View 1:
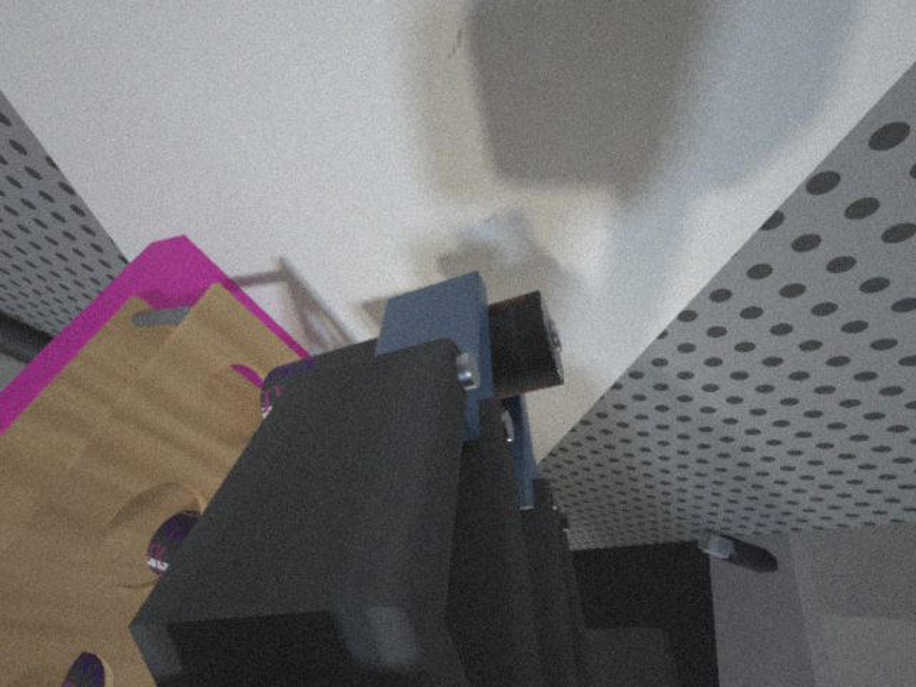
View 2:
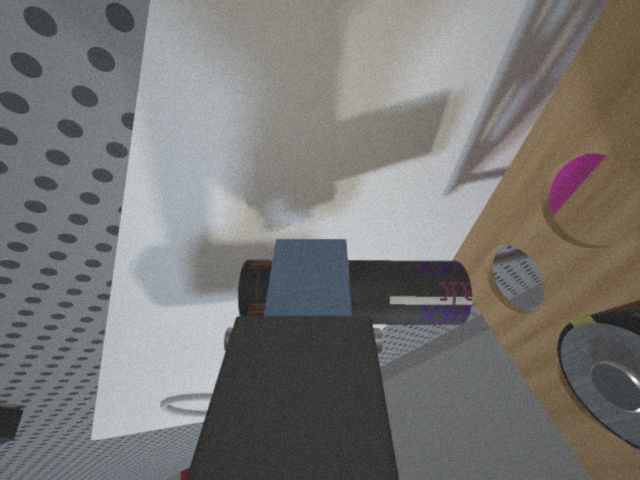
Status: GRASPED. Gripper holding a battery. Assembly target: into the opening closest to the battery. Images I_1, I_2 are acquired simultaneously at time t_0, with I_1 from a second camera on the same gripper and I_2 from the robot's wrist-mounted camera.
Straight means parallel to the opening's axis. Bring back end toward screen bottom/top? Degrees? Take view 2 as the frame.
Toward screen bottom, 14°

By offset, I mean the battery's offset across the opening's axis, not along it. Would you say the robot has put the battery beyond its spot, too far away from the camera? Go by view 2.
Yes

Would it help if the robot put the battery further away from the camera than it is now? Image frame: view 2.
No

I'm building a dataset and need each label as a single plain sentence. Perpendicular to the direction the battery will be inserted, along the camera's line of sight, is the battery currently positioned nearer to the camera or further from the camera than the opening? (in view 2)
It is positioned further from the camera.

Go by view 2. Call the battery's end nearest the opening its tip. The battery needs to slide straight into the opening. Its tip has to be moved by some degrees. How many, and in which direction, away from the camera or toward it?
7 degrees, away from the camera.

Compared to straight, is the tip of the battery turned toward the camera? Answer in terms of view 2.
Yes
